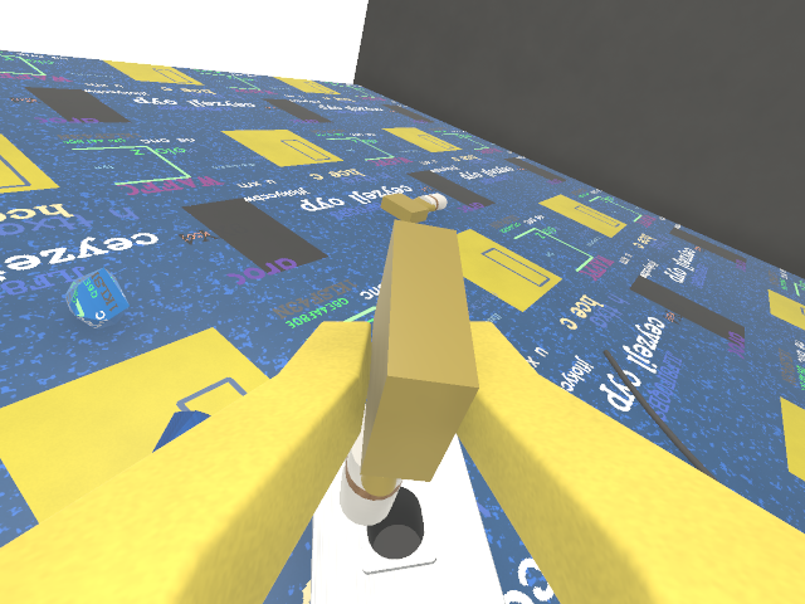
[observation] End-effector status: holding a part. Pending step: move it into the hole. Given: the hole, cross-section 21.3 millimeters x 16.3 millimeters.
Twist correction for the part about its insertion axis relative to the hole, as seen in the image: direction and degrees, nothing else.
counterclockwise 8.0°
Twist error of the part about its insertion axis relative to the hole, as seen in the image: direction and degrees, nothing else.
clockwise 8.0°
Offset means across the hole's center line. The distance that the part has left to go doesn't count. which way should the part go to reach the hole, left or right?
right
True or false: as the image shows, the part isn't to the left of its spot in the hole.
False
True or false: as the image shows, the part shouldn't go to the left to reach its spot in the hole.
True
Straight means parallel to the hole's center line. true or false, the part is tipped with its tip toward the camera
false
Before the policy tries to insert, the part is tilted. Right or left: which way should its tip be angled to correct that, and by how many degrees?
Right, 12.2 degrees
